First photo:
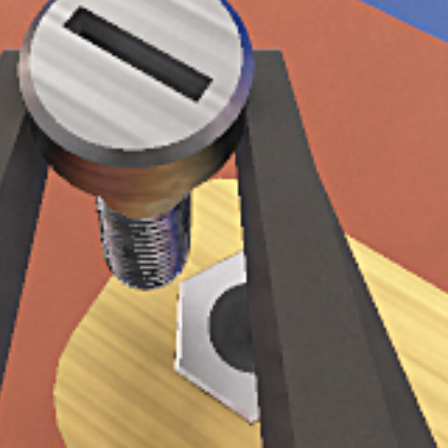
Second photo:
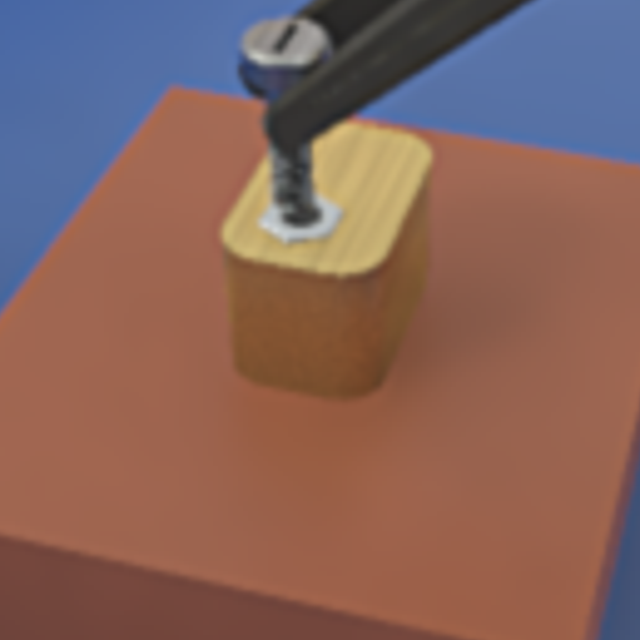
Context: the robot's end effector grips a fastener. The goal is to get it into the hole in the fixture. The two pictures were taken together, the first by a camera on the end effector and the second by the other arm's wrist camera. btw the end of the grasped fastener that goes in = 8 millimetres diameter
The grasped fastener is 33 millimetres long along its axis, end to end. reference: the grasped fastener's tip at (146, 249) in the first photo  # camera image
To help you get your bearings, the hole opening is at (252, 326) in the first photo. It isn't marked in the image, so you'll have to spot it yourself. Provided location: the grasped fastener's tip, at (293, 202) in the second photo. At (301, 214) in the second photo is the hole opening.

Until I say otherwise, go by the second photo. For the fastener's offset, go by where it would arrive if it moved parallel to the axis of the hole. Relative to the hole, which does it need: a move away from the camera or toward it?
away
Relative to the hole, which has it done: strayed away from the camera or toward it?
toward
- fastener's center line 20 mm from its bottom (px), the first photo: (141, 148)
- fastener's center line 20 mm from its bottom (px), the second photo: (288, 107)
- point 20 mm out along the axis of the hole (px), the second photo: (297, 125)
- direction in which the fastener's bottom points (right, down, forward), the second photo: [-0.03, 0.73, 0.69]
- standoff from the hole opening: 10.4 mm
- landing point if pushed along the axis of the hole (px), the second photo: (295, 248)
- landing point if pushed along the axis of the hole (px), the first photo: (149, 288)
